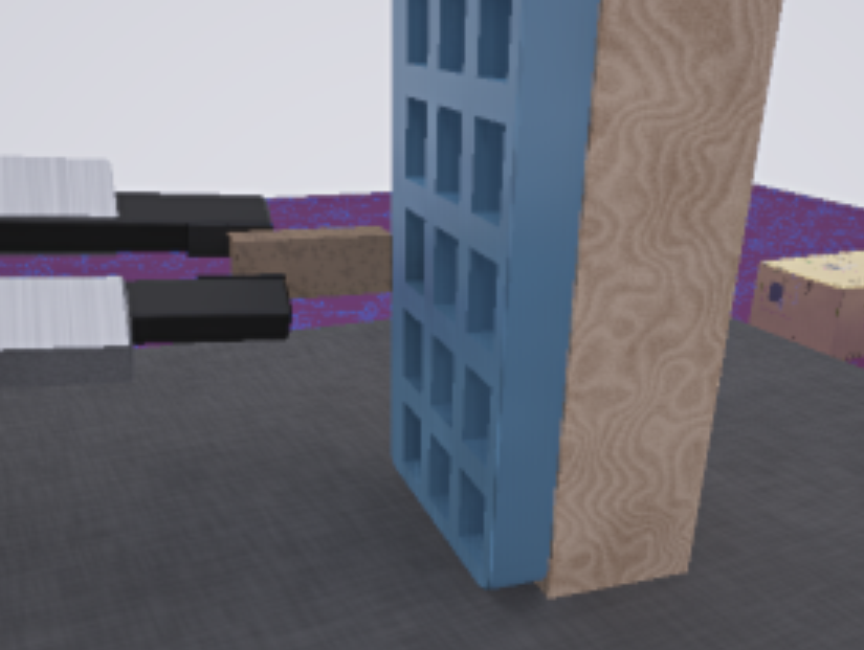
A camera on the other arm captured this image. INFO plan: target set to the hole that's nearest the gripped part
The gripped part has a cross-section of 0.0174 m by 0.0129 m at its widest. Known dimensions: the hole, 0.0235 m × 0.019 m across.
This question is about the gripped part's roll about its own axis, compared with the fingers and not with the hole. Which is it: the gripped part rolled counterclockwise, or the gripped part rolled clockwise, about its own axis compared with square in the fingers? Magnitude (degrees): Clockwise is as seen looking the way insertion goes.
Counterclockwise, 31 degrees

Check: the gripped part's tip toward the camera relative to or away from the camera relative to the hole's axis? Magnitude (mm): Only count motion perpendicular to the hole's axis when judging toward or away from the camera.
Unclear from this view: probably between 10.0 mm toward and 3.0 mm away. I'd look again from closer, or from another side.

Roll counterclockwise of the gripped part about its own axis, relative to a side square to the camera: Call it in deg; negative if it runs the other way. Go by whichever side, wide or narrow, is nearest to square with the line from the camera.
-14

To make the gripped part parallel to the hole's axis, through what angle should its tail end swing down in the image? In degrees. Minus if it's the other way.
0

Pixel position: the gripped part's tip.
(385, 258)

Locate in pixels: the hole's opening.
(414, 251)

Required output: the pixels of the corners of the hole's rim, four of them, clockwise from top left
(405, 207), (424, 219), (423, 297), (404, 281)

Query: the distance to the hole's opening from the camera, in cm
29.6 cm

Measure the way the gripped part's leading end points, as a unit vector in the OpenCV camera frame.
[0.93, -0.13, 0.35]

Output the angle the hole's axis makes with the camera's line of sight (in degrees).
72 degrees

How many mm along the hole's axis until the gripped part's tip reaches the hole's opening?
9.1 mm

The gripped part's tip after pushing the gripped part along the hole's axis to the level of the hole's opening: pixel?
(414, 257)

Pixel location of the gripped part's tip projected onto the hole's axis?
(386, 253)

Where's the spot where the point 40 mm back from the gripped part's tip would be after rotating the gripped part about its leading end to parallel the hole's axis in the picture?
(253, 265)
